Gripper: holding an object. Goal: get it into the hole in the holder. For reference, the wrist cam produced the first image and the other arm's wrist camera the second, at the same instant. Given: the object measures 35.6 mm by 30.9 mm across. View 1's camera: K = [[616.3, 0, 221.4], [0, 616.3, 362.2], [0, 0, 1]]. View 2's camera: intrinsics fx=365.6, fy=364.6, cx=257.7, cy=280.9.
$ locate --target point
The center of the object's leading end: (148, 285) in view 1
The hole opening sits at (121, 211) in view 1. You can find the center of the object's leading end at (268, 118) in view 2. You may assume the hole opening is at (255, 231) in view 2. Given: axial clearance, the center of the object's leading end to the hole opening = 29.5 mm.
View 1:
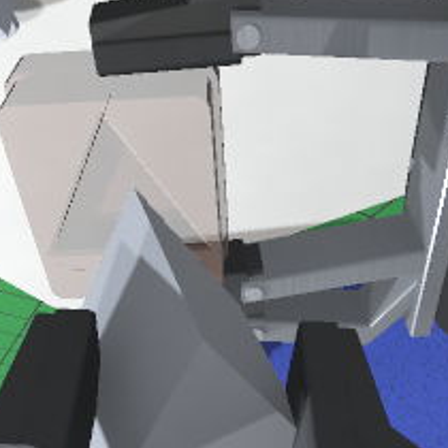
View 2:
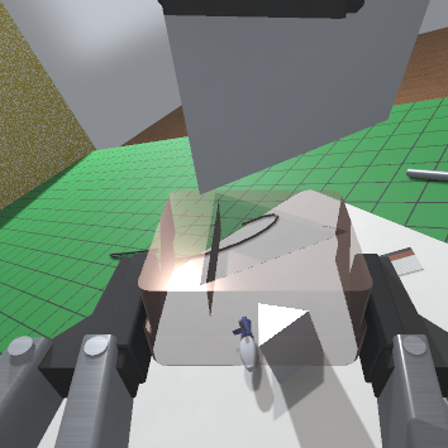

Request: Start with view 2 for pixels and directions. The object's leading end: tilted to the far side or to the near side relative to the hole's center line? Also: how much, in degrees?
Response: far side, 19 degrees

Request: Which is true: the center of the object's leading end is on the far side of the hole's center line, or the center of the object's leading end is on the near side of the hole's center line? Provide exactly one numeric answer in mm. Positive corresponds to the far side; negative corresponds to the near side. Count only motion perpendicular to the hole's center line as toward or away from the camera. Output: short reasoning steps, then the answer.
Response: View 2: leading end at (268, 118), hole at (255, 231)
View 1: leading end at (148, 285), hole at (121, 211)
Let g be the gap along the axis, d the offset away from view 2's camera, and s the offset to the right in view 2
s ≈ 2.5 mm
In view 2 it looks 19.4 mm out along the axis: 0.83 g + 0.56 d - 0.01 s = 19.4
In view 1 it looks 7.6 mm across the axis (right is positive): -0.94 d - 0.33 s = 7.6
Solving: g = 29.5 mm, d = -9.0 mm
Final answer: -9.0

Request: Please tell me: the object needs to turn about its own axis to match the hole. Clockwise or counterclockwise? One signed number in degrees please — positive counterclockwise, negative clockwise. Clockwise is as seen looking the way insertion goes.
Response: 1

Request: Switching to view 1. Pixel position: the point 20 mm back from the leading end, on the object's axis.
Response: (177, 357)

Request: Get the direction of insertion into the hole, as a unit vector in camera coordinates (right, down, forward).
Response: [0.00, -0.72, 0.69]

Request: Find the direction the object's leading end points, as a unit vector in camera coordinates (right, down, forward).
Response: [-0.32, -0.68, 0.67]

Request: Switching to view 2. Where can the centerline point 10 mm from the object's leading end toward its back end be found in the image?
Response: (270, 59)

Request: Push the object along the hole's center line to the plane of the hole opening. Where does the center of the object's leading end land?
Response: (265, 253)

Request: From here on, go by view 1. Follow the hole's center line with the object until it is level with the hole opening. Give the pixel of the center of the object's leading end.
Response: (159, 199)

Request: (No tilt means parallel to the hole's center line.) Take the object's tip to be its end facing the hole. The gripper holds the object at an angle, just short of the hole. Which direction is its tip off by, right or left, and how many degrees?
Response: Left, 18 degrees

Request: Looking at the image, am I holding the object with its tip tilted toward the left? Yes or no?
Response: Yes
